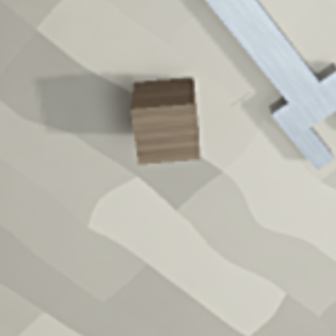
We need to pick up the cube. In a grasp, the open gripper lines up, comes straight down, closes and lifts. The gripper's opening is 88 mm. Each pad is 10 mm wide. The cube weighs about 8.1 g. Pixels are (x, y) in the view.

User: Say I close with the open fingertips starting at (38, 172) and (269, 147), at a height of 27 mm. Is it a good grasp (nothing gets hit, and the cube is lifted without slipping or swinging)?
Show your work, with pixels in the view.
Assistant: Way in: clear.
Between the pads: nothing. They close 3 mm short of it.
Answer: No
